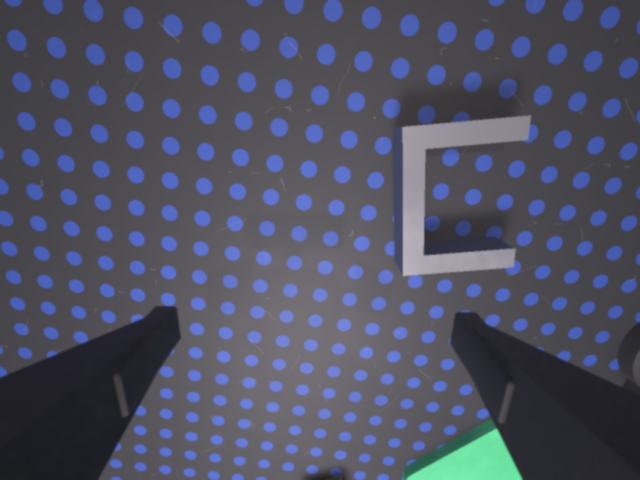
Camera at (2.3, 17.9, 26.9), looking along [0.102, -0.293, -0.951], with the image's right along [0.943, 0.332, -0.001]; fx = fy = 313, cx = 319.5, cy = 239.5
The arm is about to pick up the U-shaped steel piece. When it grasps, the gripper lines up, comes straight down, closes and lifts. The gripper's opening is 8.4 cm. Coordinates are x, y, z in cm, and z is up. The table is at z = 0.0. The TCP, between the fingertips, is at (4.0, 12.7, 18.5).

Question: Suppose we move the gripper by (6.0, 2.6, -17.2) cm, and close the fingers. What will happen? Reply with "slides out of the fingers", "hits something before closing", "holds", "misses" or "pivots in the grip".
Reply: holds

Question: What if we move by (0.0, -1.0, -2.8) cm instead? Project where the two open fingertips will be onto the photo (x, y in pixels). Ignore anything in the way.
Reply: (204, 304) and (412, 308)
